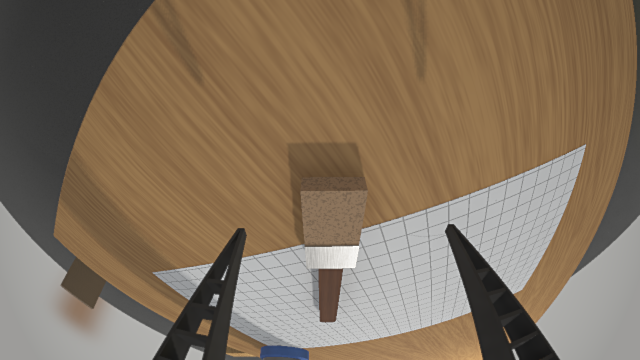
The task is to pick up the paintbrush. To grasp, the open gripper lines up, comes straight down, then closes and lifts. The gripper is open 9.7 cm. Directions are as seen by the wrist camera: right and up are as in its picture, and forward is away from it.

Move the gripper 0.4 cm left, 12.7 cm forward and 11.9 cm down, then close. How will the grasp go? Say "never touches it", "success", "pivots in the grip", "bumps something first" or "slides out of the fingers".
success

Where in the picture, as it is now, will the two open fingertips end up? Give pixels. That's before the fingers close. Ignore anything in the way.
(284, 312) and (374, 310)

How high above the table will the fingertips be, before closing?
0.5 cm

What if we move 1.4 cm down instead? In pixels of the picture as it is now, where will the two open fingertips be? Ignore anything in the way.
(247, 261) and (443, 255)

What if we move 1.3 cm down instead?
(247, 257) and (444, 252)

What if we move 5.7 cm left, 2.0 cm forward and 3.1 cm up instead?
(169, 168) and (331, 166)

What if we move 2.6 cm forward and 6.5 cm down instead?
(265, 321) and (415, 316)

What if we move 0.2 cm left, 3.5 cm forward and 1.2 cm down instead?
(260, 238) and (416, 235)

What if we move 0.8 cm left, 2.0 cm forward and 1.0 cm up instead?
(242, 205) and (418, 203)

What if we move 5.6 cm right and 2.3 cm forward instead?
(359, 223) and (497, 215)

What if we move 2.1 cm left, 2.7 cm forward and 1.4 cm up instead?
(224, 197) and (391, 197)
